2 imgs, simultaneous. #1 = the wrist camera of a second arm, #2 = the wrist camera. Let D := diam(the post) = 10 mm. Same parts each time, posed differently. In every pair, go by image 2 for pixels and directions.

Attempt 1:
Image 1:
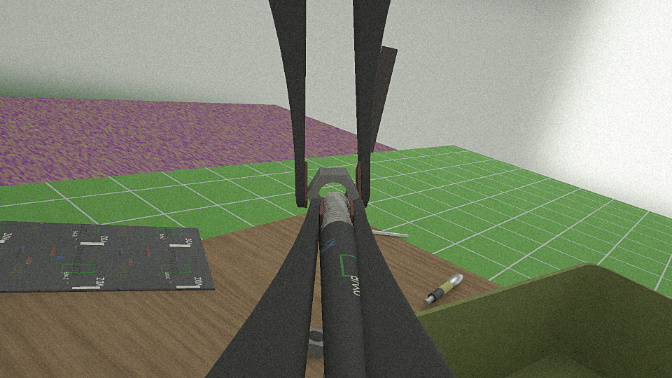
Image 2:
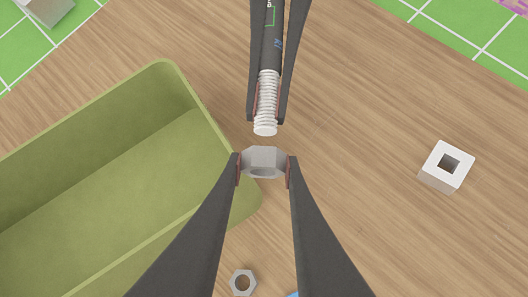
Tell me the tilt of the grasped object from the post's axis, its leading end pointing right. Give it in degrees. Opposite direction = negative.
0

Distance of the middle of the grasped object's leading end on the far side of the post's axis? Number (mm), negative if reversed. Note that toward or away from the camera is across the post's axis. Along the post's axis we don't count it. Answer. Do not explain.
0.0

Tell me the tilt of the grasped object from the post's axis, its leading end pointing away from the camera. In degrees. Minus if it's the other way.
0

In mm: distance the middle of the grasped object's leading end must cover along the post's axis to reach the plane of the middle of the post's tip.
8.8 mm

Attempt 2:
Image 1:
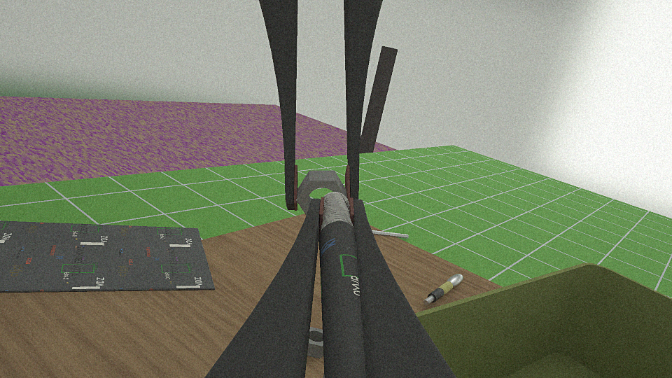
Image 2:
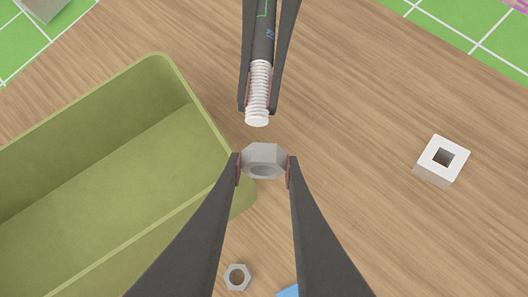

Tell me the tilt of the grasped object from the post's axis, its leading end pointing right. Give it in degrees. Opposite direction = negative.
0

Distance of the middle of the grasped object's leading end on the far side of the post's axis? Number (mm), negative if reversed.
2.6

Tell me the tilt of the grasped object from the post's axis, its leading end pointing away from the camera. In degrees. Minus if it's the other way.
7

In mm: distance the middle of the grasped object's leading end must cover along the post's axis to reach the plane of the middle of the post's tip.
11.5 mm

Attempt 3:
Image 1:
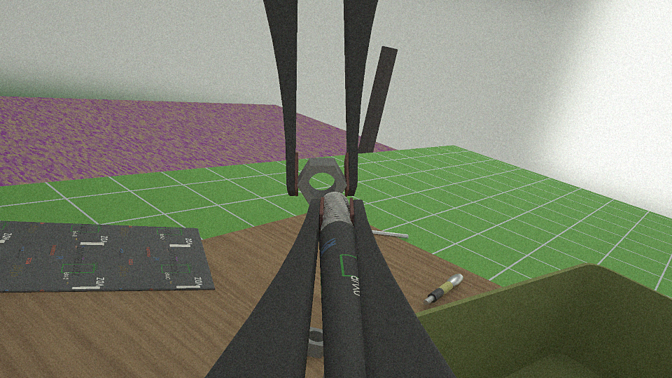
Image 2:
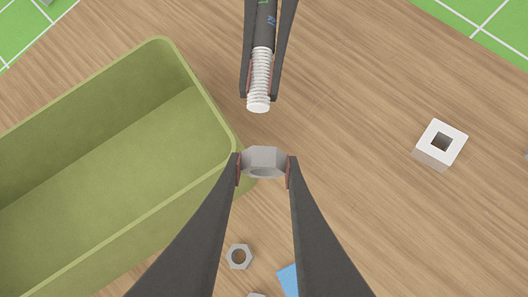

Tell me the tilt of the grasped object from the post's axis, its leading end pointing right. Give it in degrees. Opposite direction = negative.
0

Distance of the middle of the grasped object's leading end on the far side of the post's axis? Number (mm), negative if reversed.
-0.6

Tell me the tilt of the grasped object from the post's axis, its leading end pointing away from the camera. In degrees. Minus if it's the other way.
3

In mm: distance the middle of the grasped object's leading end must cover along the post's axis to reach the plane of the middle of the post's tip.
18.9 mm

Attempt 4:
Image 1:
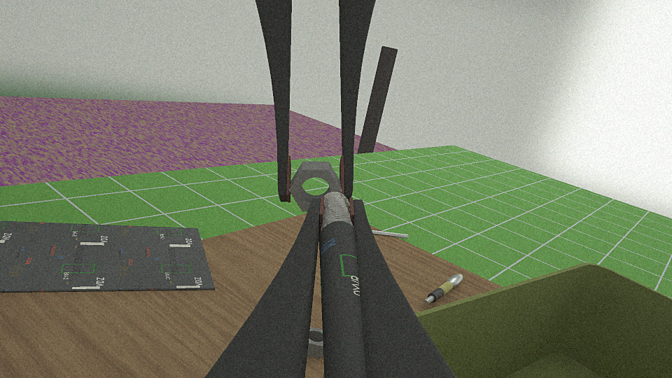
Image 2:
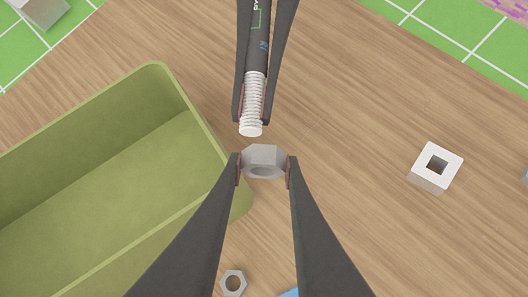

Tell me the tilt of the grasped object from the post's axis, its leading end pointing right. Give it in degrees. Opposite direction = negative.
1

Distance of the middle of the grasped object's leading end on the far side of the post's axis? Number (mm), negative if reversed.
-2.0

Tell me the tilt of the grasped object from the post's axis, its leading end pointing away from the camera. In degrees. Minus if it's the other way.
4

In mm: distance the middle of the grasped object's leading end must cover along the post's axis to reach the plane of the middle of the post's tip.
8.8 mm

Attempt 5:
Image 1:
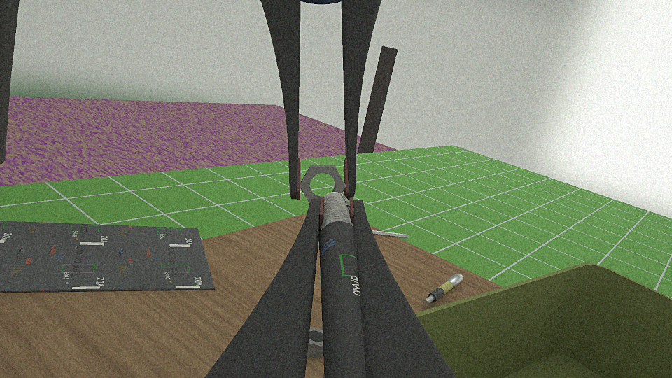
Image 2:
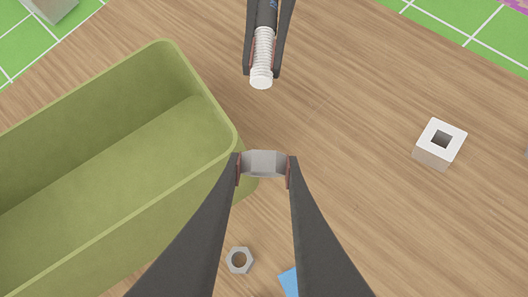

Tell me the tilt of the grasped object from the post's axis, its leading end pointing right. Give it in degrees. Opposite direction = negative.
-1

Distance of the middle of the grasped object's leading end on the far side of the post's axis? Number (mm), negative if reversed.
3.5

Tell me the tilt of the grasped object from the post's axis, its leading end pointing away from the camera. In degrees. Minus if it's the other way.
-12

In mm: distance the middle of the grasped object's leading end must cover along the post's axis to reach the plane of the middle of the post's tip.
30.7 mm

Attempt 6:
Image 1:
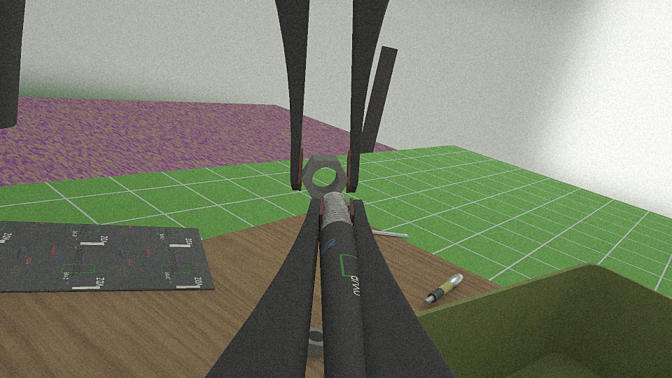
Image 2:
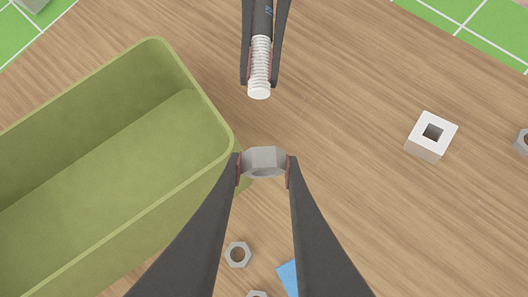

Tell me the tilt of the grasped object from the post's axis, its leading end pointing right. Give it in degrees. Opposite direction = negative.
-5

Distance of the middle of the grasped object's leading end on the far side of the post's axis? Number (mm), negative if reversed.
-0.3

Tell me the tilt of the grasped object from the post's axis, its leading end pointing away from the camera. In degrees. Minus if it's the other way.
-1

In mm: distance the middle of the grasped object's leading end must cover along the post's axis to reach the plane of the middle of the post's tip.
26.1 mm
